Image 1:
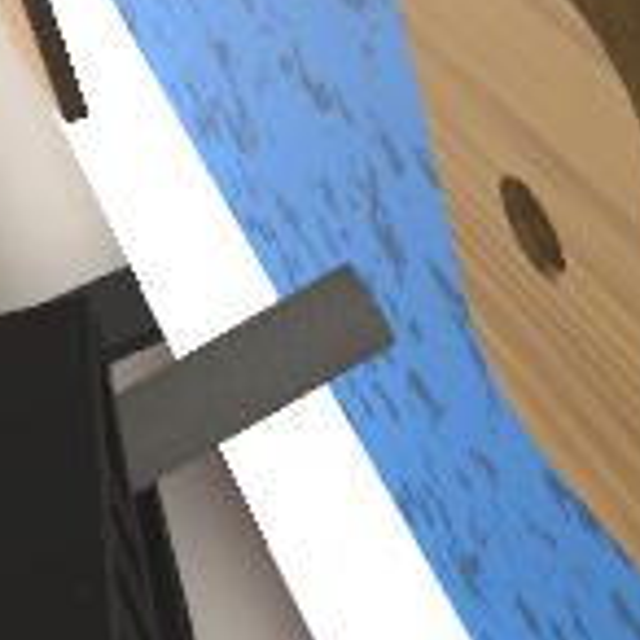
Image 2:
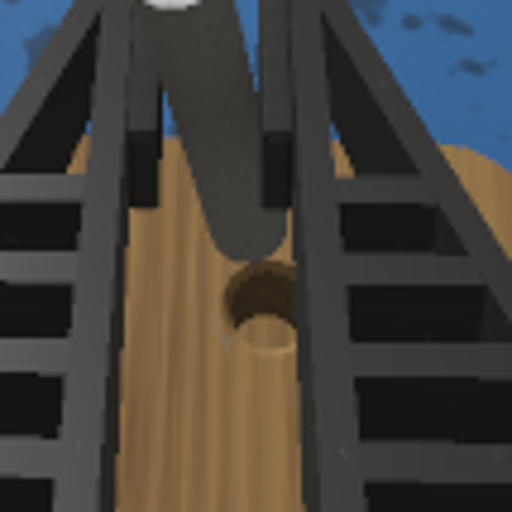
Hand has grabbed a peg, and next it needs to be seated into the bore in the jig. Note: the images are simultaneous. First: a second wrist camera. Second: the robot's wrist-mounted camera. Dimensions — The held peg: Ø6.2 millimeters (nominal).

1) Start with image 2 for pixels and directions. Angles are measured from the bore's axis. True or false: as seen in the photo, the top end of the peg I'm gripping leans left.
True

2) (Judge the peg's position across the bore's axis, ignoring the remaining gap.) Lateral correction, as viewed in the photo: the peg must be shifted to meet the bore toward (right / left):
Right

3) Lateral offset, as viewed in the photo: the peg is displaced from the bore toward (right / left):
Left

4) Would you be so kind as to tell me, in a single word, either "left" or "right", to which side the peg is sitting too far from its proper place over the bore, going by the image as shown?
left

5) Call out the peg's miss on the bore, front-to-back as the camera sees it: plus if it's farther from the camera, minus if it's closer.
+2.1 mm
